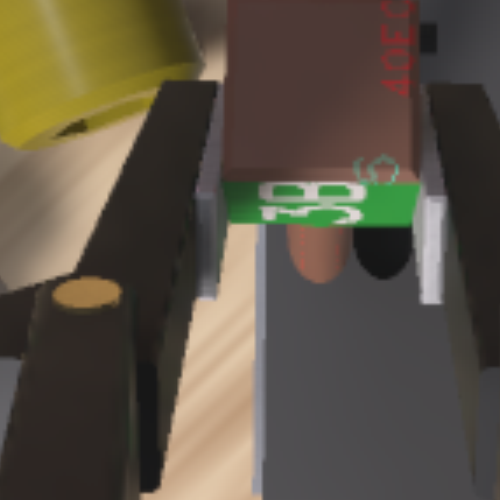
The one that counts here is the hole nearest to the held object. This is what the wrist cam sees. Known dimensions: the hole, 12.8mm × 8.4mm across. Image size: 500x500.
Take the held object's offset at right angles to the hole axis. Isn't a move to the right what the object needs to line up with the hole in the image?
Yes
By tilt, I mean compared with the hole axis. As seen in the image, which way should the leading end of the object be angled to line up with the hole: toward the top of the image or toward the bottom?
top
